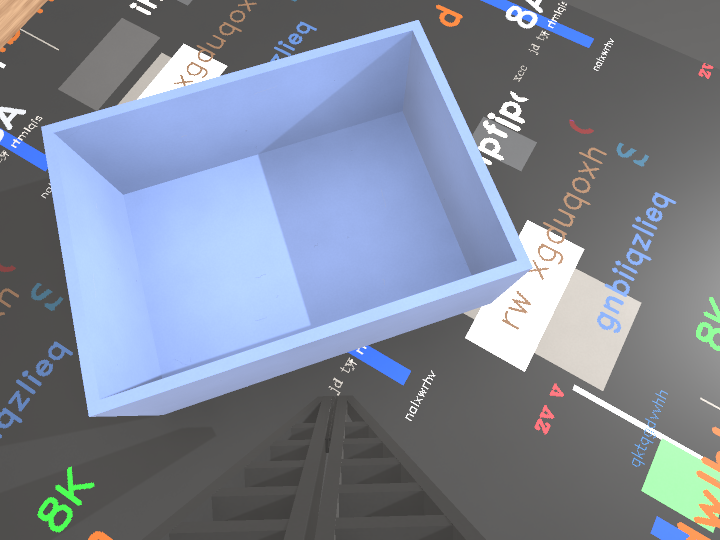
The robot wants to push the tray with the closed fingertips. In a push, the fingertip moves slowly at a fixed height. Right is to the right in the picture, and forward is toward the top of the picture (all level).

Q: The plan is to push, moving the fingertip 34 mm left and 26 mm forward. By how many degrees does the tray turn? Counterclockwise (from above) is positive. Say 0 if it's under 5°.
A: -13

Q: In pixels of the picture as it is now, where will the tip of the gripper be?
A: (241, 325)

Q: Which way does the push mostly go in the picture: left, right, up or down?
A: left

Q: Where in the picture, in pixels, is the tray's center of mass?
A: (289, 229)

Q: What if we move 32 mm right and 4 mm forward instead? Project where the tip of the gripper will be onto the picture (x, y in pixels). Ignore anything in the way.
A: (429, 390)
